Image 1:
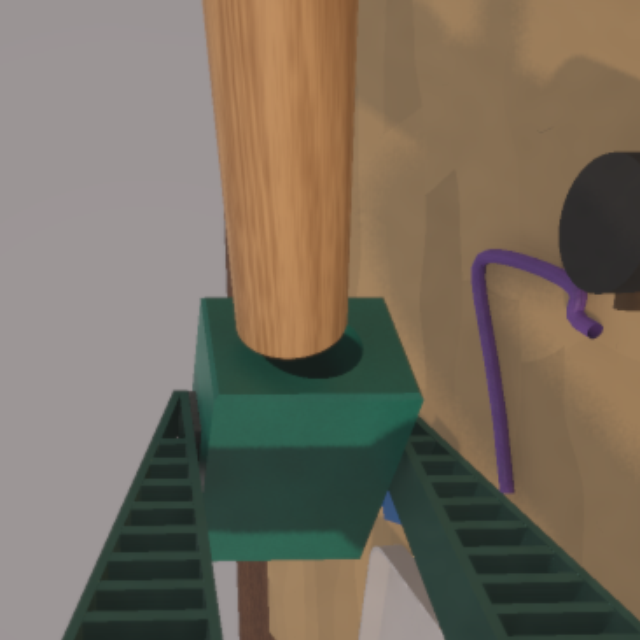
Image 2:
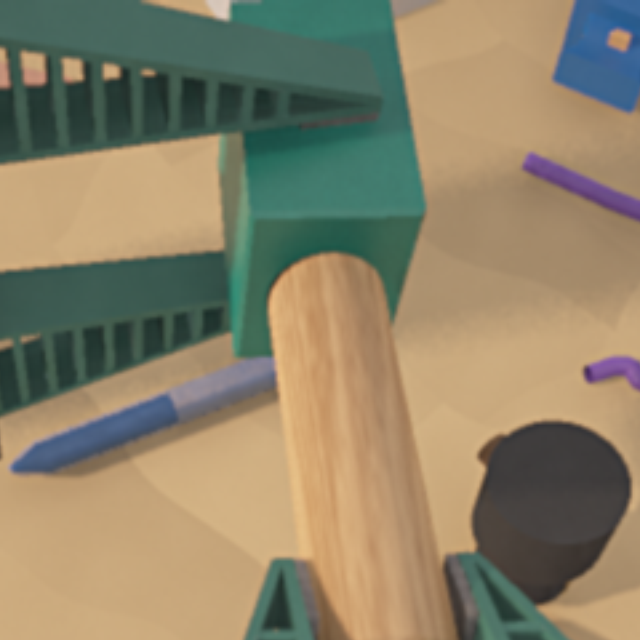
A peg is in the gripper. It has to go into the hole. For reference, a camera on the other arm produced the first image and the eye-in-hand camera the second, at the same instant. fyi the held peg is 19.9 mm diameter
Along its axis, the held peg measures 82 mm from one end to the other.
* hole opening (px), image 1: (309, 342)
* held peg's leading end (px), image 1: (291, 326)
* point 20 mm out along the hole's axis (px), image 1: (330, 251)
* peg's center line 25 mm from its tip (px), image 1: (286, 207)
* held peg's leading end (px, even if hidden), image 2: (325, 297)
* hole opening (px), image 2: (322, 294)
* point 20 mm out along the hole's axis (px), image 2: (333, 385)
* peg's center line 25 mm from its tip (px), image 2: (341, 396)
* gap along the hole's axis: 4 mm
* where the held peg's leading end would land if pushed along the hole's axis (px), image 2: (323, 278)
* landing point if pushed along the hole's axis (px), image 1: (287, 344)
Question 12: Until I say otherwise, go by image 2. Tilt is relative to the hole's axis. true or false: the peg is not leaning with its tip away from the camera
false
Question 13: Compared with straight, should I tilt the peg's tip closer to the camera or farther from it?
Closer to the camera.
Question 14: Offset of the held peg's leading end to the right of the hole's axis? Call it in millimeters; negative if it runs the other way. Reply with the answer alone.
0
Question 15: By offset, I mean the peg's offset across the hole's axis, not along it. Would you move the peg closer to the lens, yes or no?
No
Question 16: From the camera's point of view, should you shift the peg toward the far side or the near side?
The far side
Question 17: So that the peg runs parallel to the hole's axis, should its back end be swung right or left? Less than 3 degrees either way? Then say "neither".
neither
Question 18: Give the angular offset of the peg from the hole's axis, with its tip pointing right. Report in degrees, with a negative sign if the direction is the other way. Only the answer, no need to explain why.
-1
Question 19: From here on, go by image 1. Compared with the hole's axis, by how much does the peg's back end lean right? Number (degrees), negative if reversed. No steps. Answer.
-10
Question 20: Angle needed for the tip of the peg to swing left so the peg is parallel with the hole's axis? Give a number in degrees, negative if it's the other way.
10
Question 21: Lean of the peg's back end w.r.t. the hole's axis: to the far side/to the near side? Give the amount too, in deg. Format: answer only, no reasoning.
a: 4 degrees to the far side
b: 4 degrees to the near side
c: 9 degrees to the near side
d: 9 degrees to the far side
b
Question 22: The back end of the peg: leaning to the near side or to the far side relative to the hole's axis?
near side
